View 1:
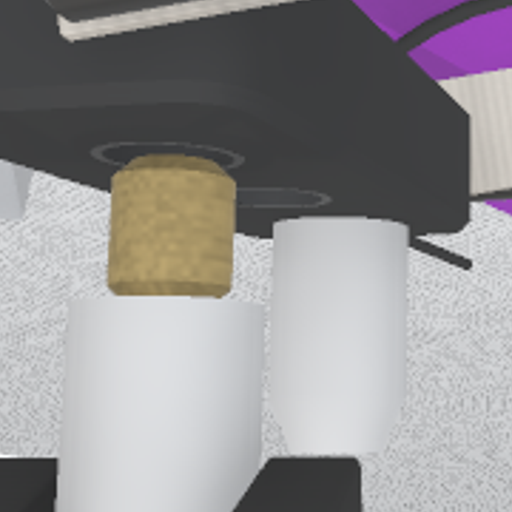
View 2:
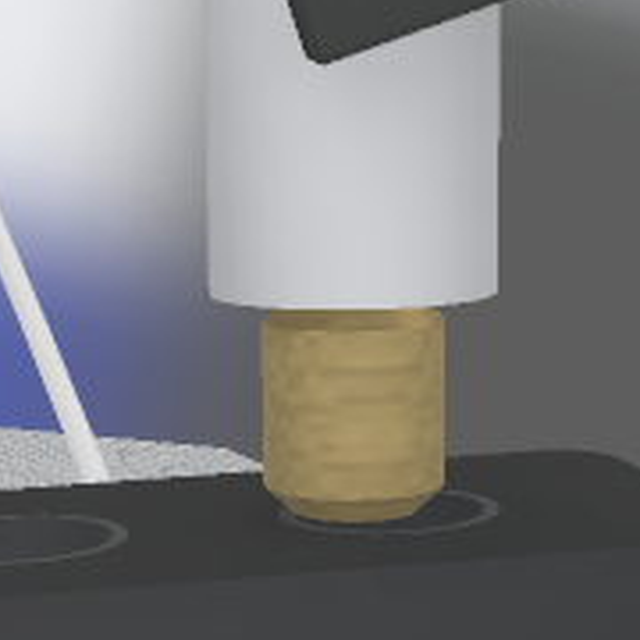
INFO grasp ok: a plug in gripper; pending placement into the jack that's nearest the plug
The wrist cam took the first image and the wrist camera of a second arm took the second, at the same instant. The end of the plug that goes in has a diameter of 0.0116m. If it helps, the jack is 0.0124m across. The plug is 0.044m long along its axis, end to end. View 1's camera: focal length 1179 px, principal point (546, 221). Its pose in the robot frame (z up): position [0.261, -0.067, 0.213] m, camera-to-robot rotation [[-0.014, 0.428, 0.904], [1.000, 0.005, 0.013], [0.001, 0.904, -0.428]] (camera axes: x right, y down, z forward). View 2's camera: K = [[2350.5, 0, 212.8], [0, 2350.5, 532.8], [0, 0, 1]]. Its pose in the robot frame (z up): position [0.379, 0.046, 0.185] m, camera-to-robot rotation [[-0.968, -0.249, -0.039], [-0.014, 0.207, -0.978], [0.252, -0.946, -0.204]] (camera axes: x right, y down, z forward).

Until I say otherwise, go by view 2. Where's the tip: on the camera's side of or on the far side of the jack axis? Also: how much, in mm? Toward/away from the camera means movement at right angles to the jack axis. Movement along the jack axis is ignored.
0.1 mm to the camera's side
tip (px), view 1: (175, 163)
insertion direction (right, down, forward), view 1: [-0.01, -0.99, 0.15]
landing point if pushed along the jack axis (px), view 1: (176, 161)
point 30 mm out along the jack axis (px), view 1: (155, 473)
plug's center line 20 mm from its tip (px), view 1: (166, 367)
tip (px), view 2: (354, 508)
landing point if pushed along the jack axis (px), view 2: (354, 512)
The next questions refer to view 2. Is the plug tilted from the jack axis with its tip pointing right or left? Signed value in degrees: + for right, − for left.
-1
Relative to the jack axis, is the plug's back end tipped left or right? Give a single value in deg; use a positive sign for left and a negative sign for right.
-1
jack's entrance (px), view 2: (388, 510)
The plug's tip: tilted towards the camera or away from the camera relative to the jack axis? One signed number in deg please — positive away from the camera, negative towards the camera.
0
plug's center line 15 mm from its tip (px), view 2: (352, 276)
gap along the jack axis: 0.2 mm
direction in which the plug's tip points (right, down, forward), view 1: [-0.01, -0.99, 0.17]
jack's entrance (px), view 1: (168, 157)
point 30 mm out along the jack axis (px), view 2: (377, 35)
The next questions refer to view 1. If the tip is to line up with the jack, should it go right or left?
left
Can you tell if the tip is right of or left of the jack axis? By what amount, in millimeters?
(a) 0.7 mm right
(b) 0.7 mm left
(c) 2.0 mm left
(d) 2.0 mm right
a
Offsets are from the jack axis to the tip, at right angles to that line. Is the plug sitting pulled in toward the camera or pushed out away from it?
Pushed out away from the camera, 2.1 mm.
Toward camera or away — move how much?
2.1 mm toward the camera.
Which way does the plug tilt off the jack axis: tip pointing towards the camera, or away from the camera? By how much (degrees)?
1° away
